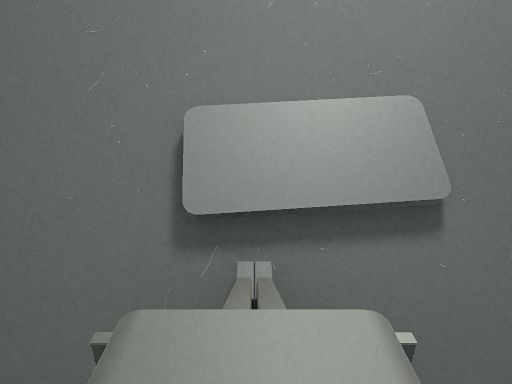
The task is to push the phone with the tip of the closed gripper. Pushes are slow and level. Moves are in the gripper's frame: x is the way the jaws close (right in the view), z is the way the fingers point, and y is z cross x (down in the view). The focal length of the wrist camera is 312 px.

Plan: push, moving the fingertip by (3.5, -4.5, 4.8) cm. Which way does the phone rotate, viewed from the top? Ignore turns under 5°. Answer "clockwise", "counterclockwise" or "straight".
straight

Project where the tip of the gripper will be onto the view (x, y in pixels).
(307, 164)

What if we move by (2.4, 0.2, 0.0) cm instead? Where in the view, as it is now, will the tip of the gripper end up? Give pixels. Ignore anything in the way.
(295, 269)
